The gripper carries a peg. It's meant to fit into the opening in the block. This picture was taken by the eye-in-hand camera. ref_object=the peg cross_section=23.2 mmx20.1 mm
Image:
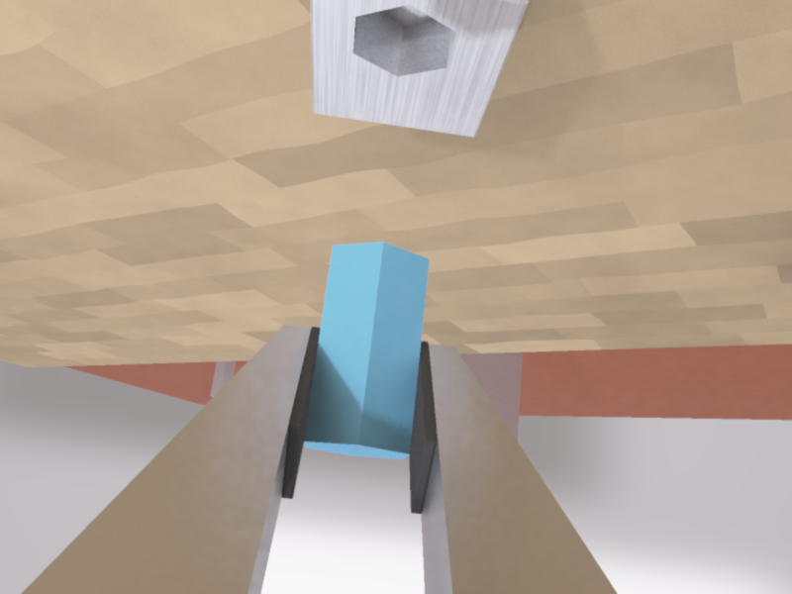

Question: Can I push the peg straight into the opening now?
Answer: Yes. It's lined up and straight, so slide it straight in.

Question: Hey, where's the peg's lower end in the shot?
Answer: (379, 261)

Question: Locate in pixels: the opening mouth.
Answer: (403, 43)

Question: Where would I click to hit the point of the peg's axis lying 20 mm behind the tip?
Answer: (367, 353)

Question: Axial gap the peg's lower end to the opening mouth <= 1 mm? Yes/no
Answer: No

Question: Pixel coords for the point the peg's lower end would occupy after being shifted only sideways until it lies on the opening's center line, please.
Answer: (375, 261)

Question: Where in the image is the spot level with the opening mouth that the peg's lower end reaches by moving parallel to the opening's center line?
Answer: (406, 43)

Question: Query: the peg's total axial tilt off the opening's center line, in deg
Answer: 0.2

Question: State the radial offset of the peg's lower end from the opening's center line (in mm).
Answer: 0.8
